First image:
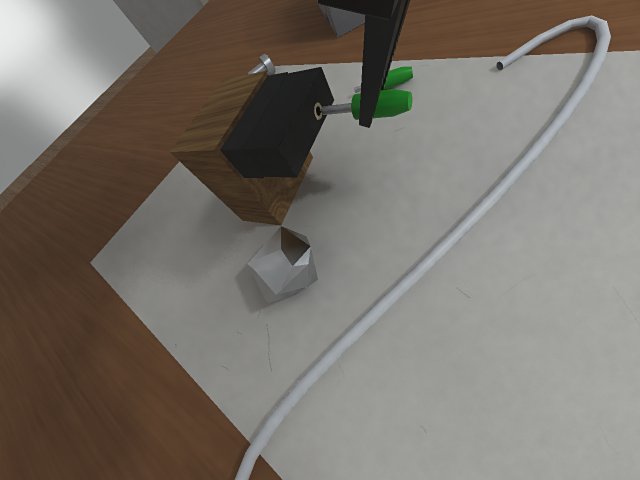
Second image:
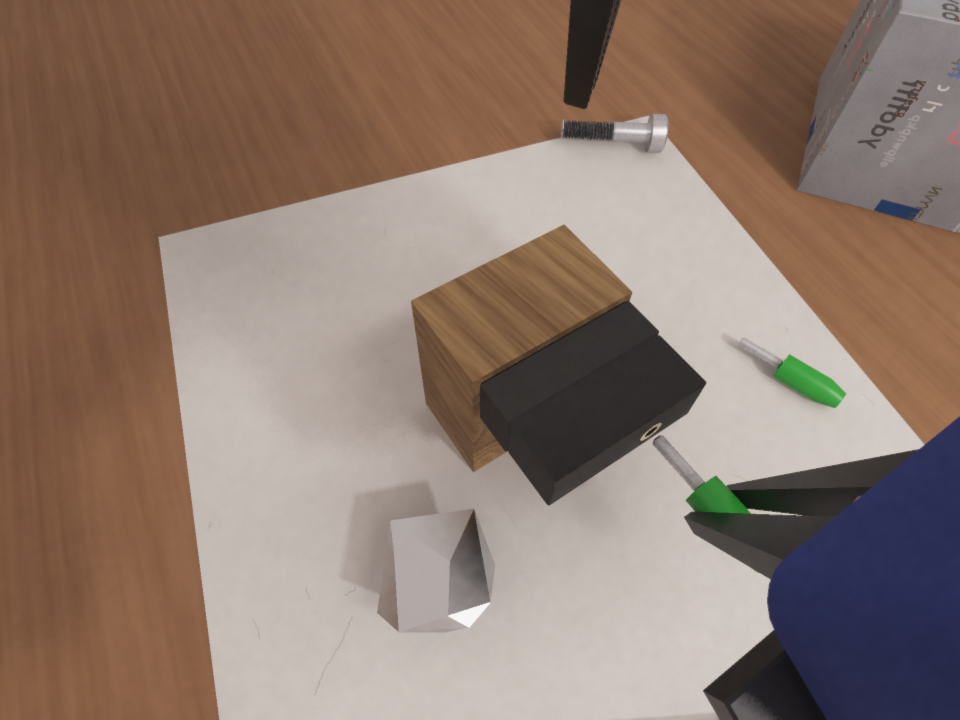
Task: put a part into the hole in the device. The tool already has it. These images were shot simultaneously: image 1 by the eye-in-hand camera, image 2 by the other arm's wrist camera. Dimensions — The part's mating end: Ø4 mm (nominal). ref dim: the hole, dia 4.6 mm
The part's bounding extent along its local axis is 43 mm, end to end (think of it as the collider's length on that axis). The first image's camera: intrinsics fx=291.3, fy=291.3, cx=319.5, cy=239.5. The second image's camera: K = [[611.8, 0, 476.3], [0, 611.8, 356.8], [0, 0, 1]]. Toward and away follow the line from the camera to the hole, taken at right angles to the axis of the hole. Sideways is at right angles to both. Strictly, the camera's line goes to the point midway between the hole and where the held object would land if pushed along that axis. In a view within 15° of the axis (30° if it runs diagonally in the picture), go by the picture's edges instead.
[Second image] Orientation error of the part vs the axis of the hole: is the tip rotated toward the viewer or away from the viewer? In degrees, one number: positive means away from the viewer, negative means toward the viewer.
0

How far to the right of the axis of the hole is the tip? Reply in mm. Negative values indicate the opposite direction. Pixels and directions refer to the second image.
-0.1
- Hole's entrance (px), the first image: [318, 111]
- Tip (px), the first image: [322, 110]
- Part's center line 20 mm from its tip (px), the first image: [360, 106]
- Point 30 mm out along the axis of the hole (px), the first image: [375, 104]
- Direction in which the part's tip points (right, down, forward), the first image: [-0.86, -0.12, 0.50]
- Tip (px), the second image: [656, 438]
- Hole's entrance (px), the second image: [651, 431]
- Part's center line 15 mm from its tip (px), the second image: [693, 479]
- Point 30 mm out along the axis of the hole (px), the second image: [726, 516]
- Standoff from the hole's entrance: 2.5 mm
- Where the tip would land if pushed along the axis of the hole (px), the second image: [650, 431]
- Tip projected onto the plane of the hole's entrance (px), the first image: [318, 111]
